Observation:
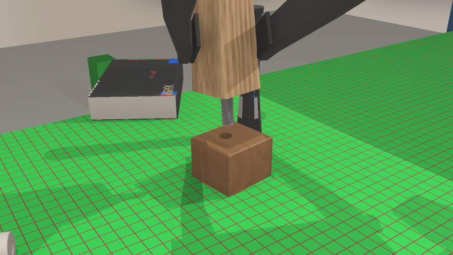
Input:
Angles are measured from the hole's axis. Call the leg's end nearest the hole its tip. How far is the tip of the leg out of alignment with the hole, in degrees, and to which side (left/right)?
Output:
2.9 degrees, right

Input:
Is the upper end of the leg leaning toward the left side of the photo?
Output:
Yes

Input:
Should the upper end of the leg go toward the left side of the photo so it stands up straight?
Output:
No

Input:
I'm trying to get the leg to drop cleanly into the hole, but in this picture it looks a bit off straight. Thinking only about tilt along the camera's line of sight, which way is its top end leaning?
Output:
Away from the camera

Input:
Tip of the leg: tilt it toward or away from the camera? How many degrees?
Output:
Away, 4.0°

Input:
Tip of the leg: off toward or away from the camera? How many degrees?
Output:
Toward, 4.0°

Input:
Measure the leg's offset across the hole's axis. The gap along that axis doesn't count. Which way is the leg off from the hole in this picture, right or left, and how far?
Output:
Right, 2 mm

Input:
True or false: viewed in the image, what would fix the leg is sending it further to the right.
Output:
False

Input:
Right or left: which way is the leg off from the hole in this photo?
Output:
It's off to the right.

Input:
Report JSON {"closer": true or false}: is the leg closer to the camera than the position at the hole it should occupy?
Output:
{"closer": true}
